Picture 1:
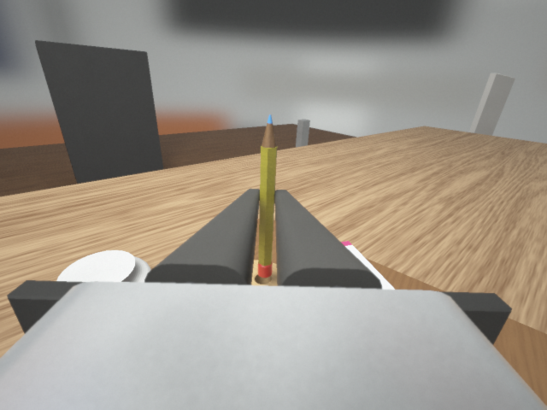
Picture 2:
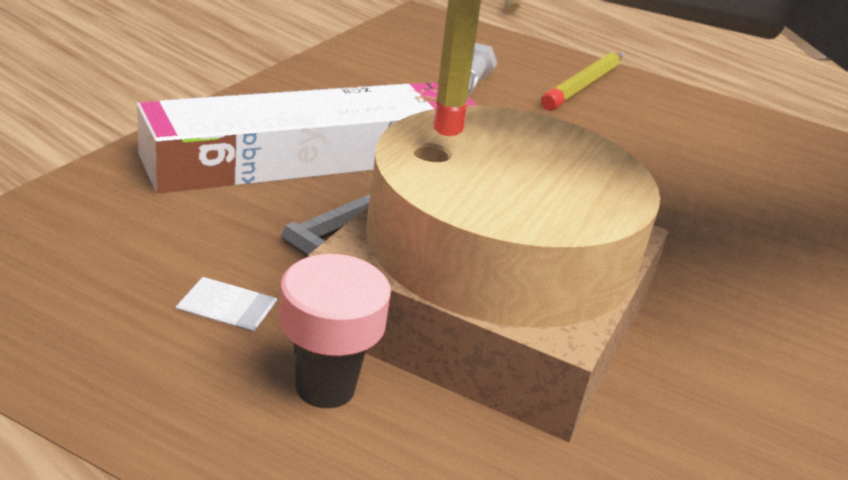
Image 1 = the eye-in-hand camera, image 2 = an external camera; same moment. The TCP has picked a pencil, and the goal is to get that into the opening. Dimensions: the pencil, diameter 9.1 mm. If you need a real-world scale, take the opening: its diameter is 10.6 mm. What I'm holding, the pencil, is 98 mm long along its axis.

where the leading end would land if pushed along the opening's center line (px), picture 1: (264, 282)
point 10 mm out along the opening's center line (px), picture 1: (263, 265)
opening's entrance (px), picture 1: (262, 277)
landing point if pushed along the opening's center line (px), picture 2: (444, 151)
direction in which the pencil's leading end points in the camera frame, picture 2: [-0.10, 0.83, 0.55]
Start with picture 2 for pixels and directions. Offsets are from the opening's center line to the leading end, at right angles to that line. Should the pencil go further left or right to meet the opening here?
left
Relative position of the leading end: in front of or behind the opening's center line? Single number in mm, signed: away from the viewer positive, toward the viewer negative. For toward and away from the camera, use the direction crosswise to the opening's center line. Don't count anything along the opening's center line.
+2.4
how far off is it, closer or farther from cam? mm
farther, 2.4 mm
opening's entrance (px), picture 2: (431, 152)
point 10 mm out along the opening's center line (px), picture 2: (436, 122)
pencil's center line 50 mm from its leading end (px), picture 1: (267, 202)
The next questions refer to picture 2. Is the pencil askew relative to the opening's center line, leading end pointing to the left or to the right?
right
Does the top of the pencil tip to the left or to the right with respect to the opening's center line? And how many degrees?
left, 2°
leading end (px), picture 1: (264, 274)
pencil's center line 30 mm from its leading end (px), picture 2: (460, 35)
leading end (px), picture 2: (447, 130)
